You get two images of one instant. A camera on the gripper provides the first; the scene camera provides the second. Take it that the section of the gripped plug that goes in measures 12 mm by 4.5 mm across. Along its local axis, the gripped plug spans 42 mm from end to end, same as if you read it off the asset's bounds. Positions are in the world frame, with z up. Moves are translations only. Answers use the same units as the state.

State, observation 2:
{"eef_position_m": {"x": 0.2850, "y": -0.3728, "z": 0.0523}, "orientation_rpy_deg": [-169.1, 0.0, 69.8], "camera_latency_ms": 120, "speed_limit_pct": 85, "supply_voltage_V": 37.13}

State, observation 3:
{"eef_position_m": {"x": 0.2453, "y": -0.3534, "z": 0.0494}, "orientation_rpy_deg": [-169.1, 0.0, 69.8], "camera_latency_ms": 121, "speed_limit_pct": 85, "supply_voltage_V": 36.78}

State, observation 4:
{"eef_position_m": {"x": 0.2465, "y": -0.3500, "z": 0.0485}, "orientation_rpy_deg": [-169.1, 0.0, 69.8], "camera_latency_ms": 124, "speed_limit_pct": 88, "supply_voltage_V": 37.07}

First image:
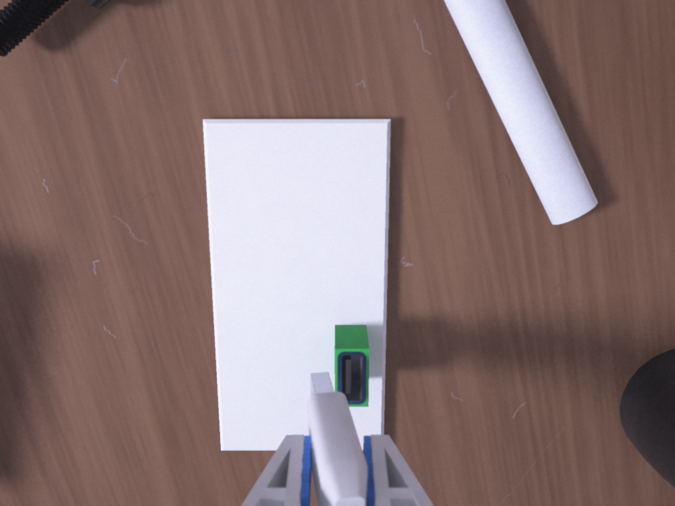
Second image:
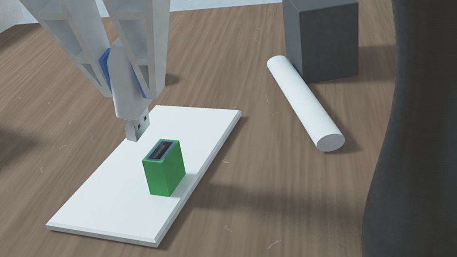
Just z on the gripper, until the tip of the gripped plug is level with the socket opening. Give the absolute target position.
{"x": 0.2465, "y": -0.3500, "z": 0.0408}
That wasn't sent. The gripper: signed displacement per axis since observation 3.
{"x": 0.0012, "y": 0.0034, "z": -0.0009}
